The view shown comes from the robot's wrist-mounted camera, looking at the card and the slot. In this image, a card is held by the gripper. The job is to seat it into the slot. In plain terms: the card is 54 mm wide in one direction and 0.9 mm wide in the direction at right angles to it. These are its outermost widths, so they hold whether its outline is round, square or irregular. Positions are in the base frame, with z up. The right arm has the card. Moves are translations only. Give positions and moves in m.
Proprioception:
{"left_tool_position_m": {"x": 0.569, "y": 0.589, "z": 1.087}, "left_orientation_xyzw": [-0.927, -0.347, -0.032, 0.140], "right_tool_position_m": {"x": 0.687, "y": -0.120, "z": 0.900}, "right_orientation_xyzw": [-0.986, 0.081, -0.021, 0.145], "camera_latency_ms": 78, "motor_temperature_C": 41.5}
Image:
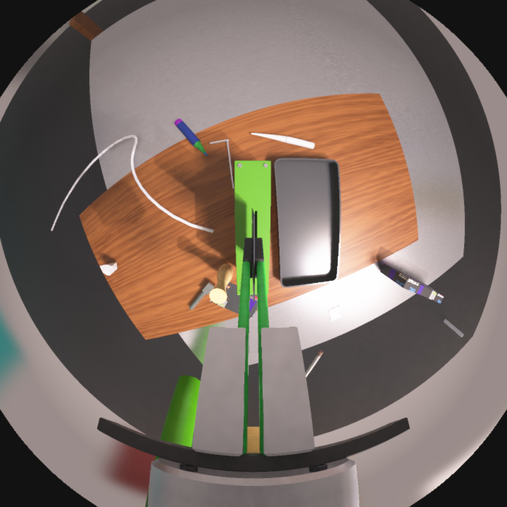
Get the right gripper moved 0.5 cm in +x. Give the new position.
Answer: {"x": 0.692, "y": -0.120, "z": 0.900}

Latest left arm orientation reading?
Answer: [-0.927, -0.347, -0.032, 0.140]
